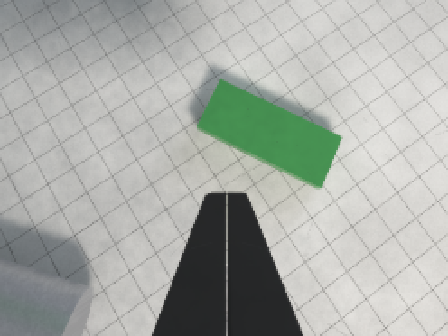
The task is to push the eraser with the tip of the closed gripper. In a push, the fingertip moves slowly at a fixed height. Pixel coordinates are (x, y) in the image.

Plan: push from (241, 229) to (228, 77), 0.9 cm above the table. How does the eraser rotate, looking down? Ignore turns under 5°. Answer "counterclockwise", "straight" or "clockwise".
clockwise
